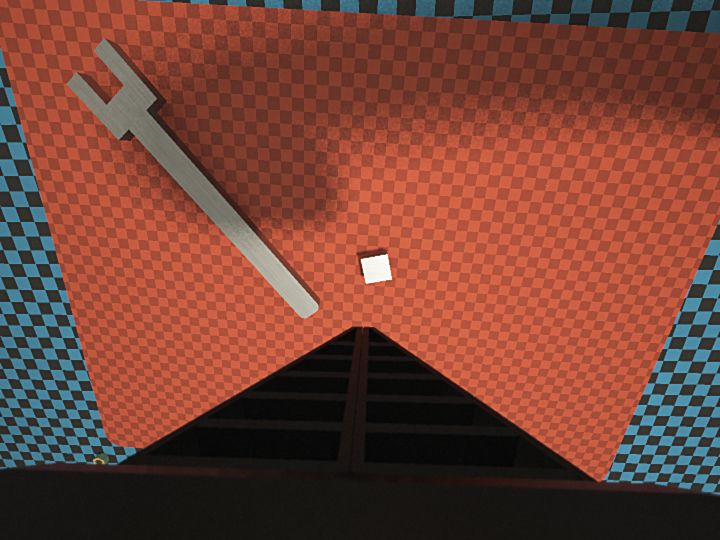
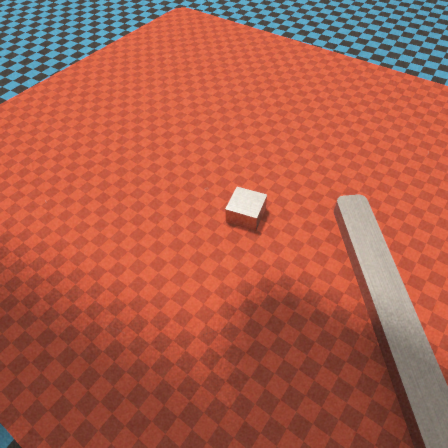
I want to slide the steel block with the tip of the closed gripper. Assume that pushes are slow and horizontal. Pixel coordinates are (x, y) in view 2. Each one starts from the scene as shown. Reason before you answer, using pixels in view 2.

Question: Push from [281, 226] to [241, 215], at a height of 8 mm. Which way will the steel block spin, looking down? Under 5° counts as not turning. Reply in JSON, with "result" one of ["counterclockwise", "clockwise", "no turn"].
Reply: Center of mass: [246, 208]
Looking along the push, its line passes 7 mm left of the center of mass.
Pushing on the left turns it clockwise.
Answer: {"result": "clockwise"}

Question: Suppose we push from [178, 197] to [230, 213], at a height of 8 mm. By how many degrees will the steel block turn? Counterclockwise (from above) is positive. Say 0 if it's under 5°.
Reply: Center of mass: [246, 208]
Looking along the push, its line passes 10 mm right of the center of mass.
Pushing on the right turns it counterclockwise.
Answer: 14

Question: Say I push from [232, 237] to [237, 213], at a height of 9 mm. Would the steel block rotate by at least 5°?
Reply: Center of mass: [246, 208]
Looking along the push, its line passes 6 mm left of the center of mass.
Pushing on the left turns it clockwise.
Answer: Yes.

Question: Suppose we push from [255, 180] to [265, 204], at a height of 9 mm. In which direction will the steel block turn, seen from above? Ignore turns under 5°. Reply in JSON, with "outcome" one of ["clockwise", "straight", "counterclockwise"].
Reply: Center of mass: [246, 208]
Looking along the push, its line passes 14 mm left of the center of mass.
Pushing on the left turns it clockwise.
Answer: {"outcome": "clockwise"}

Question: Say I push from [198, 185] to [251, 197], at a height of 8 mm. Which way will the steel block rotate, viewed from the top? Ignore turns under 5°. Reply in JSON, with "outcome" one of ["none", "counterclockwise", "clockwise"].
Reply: Center of mass: [246, 208]
Looking along the push, its line passes 11 mm left of the center of mass.
Pushing on the left turns it clockwise.
Answer: {"outcome": "clockwise"}

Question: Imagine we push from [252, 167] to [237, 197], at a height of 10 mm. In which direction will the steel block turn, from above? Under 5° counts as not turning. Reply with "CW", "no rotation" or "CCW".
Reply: Center of mass: [246, 208]
Looking along the push, its line passes 9 mm right of the center of mass.
Pushing on the right turns it counterclockwise.
Answer: CCW

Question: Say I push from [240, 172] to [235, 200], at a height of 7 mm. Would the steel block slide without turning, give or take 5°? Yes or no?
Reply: Center of mass: [246, 208]
Looking along the push, its line passes 9 mm right of the center of mass.
Pushing on the right turns it counterclockwise.
Answer: No
